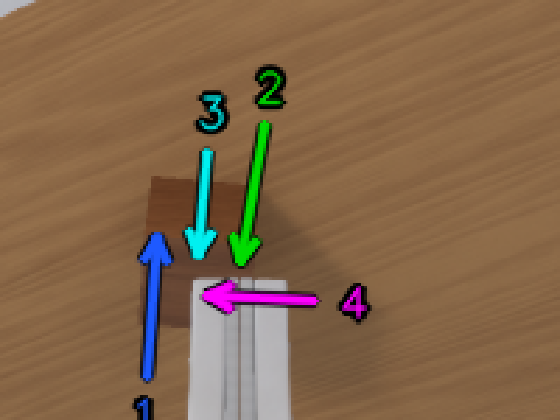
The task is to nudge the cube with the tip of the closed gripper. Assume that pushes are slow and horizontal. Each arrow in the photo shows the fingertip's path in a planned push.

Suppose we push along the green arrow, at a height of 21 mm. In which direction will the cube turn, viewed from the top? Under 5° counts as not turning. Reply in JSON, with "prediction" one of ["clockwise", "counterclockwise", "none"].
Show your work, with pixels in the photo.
The push goes from [264, 125] to [240, 261].
In the photo, it goes mostly down.
The center of mass is at [198, 253]. Projected to the push's height, it's at [196, 273].
The push's line passes right of the center of mass.
Pushing down, right of the center of mass, turns it clockwise.
Answer: {"prediction": "clockwise"}
